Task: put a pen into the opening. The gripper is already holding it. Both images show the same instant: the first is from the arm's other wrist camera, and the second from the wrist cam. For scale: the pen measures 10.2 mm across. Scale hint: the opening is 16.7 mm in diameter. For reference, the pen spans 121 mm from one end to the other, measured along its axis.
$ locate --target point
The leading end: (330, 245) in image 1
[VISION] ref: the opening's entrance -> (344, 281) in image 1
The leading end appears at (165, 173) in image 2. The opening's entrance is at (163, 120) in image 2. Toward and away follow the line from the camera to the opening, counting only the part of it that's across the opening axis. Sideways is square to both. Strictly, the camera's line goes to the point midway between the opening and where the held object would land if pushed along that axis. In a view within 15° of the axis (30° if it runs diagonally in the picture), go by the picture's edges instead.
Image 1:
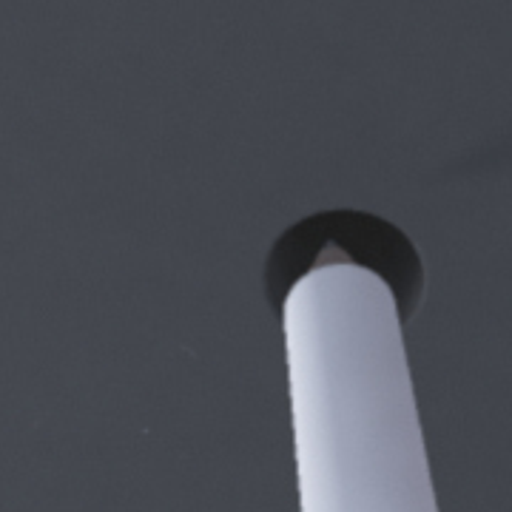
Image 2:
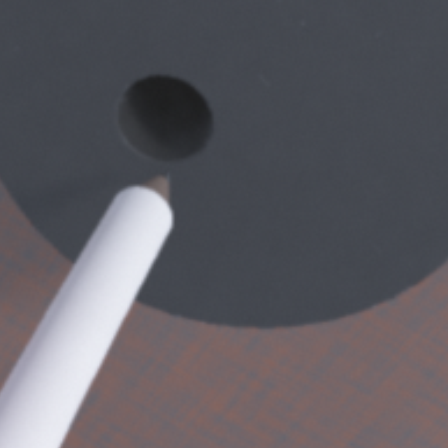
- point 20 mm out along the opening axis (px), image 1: (337, 387)
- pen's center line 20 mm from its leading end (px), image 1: (346, 354)
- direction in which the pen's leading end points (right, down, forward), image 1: [-0.11, -0.52, 0.85]
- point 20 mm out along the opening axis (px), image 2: (140, 182)
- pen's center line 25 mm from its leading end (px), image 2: (118, 256)
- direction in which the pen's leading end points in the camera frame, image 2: [0.07, -0.53, 0.84]
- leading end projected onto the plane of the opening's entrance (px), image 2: (171, 157)
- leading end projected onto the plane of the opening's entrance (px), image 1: (332, 219)

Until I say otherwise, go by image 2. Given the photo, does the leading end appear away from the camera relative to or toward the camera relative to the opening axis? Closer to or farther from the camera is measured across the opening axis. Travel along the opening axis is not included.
away

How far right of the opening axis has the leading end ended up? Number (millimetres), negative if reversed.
3.4

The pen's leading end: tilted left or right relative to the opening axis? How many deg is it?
6 degrees right

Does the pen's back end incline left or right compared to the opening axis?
left
